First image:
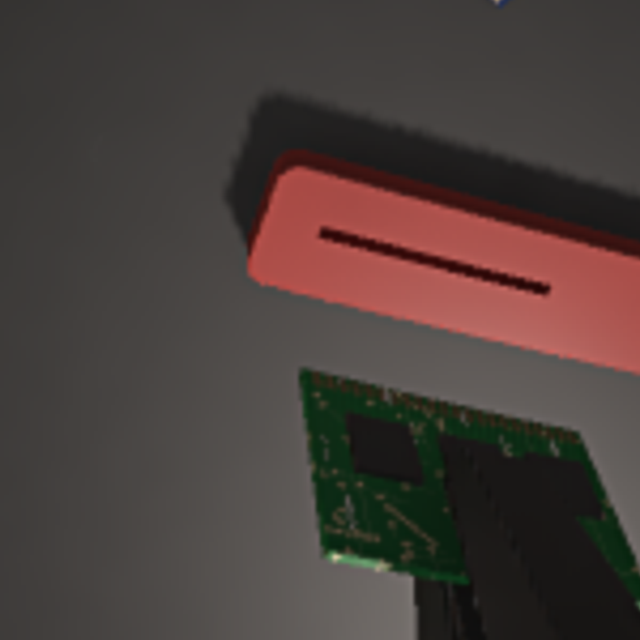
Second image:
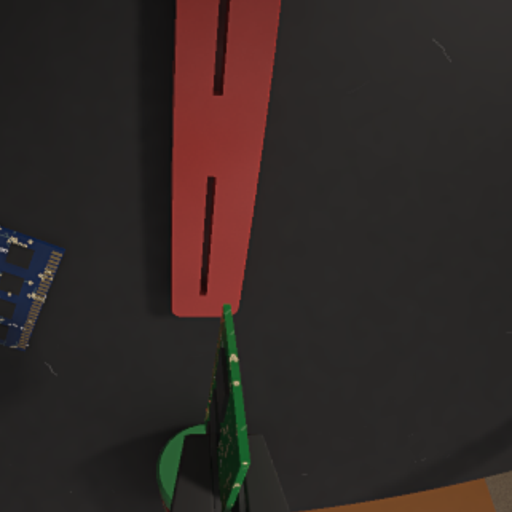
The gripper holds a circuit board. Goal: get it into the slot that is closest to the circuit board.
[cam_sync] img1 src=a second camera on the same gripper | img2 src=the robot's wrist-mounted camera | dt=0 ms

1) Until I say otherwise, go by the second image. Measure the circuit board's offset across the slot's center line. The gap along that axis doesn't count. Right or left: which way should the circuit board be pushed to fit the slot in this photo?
It should be pushed to the right.

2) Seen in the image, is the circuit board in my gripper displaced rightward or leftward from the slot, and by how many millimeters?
Leftward, 2.0 mm

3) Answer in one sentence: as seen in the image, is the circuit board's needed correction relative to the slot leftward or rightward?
Its needed correction is rightward.

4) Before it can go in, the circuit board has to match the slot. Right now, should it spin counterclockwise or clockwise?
counterclockwise

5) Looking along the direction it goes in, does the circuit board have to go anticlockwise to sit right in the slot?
Yes

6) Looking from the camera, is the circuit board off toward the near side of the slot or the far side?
Far side

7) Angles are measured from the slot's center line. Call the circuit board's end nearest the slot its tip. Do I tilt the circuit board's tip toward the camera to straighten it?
Yes.

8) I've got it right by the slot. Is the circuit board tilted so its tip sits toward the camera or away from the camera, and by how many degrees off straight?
Tip away from the camera, 1.6°
